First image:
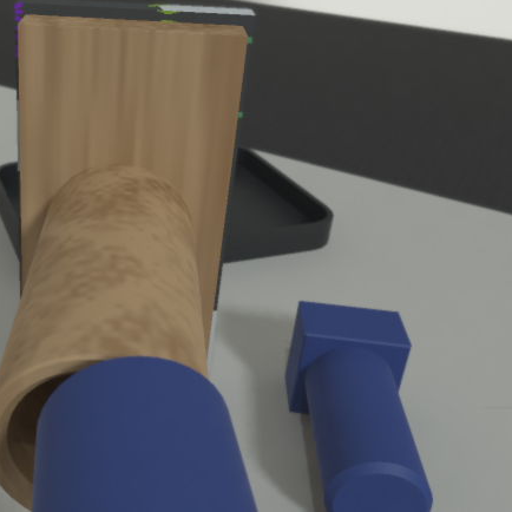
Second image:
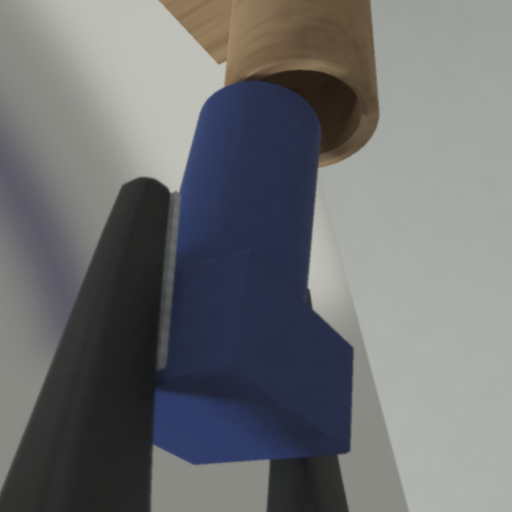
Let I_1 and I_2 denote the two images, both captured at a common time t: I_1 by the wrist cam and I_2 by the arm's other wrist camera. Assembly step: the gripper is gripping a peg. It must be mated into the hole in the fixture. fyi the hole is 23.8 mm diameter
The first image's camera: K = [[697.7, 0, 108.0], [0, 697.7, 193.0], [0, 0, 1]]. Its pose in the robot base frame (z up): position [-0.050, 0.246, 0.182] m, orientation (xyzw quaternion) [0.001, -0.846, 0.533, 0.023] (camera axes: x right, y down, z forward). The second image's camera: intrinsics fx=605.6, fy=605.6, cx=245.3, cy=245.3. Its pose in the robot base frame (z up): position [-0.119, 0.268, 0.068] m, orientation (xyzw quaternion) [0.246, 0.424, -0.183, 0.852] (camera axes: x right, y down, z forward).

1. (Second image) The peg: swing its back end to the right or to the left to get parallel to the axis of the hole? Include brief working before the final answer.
Tip at (260, 124)
50 mm back along its center line: (219, 364)
If it were straight, that would be at (246, 376)
The difference has a component of 26.0 px to the left
At about 6.83 px/mm, that's 26.0 / 6.83 = 3.8 mm
Its back end leans asin(3.8 / 50) = 4° that way, so its tip points to the right
Answer: Right

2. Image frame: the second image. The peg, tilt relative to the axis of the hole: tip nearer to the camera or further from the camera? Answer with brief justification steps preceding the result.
If it were straight, the peg would be seen about 47° from end-on
It's seen about 43° from end-on
Its back end leans 47 - 43 = 4° nearer to the camera, so its tip points further from the camera
Answer: Further

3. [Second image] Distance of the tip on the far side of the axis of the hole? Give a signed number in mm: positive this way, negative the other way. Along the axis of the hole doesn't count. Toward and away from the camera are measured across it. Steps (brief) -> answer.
The second image: tip at (260, 124), hole at (299, 121)
The first image: tip at (133, 424), hole at (96, 451)
Let g be the gap along the axis, d the offset away from the second image's camera, and s the offset to the right in the second image
s ≈ -7.5 mm
In the second image it looks 0.5 mm out along the axis: 0.73 g + 0.68 d + 0.03 s = 0.5
In the first image it looks -3.5 mm out along the axis: 0.72 g - 0.37 d + 0.59 s = -3.5
Solving: g = 1.2 mm, d = -0.2 mm
Answer: -0.2

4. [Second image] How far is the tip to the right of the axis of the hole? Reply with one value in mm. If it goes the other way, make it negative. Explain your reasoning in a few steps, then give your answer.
Tip at (260, 124), hole at (299, 121)
Gap along the axis ≈ 1.2 mm
Pushed straight in, it lands at (260, 120)
Its miss has a component of 38.9 px to the left
Scale that way ≈ 5.2 px/mm
Offset = 38.9 / 5.2 = 7.5 mm
Answer: -7.5
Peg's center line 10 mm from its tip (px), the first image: (140, 490)
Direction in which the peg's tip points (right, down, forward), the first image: [-0.05, -0.41, 0.91]
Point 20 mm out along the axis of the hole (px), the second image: (298, 206)
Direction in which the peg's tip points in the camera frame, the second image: [0.13, -0.80, 0.58]
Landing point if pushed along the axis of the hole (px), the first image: (133, 417)

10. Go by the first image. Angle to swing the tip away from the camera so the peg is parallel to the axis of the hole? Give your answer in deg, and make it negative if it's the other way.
-1
